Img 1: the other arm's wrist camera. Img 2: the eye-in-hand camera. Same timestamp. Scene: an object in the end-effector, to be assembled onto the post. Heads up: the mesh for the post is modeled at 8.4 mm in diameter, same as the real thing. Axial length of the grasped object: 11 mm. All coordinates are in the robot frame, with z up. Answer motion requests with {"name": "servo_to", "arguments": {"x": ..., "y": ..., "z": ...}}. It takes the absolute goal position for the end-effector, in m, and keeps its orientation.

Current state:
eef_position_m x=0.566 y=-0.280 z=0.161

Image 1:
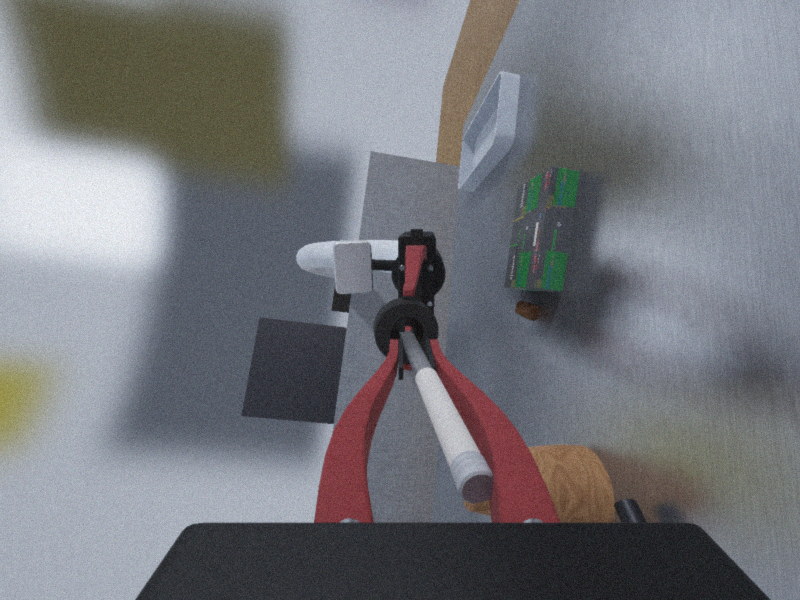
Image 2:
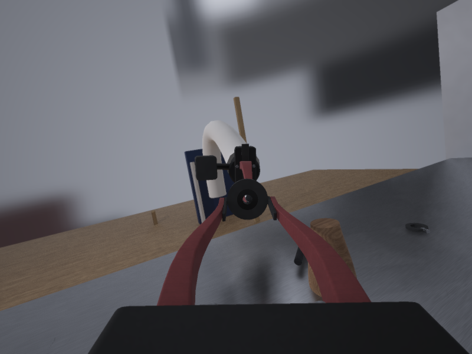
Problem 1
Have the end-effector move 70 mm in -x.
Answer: {"name": "servo_to", "arguments": {"x": 0.496, "y": -0.280, "z": 0.161}}
